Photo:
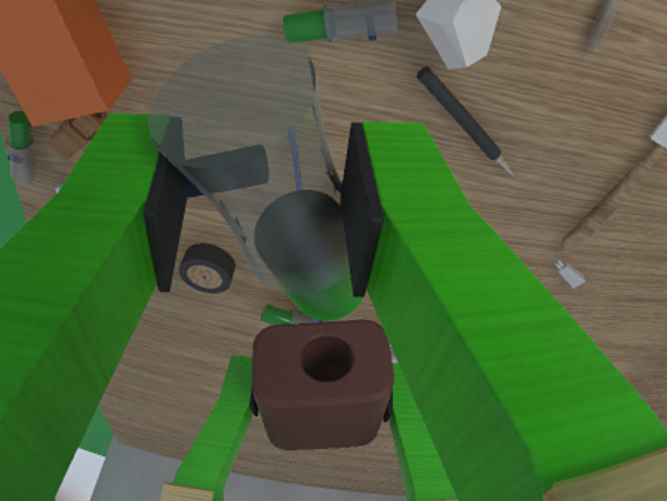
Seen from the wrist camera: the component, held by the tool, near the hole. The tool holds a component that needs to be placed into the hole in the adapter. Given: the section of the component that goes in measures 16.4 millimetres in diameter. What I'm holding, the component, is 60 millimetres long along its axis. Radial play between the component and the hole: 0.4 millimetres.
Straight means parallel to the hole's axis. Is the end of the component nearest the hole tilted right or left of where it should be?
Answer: right
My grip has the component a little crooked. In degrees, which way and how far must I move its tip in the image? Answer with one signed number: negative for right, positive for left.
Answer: 12°
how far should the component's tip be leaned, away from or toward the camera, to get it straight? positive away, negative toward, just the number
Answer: -10°
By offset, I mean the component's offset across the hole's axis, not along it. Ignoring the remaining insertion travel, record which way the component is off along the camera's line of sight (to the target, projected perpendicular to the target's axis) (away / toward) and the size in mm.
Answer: Toward, 12.4 mm
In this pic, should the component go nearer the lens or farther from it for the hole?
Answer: Farther
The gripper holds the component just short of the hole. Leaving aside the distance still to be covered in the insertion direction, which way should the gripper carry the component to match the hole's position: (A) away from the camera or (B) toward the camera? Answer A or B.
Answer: A
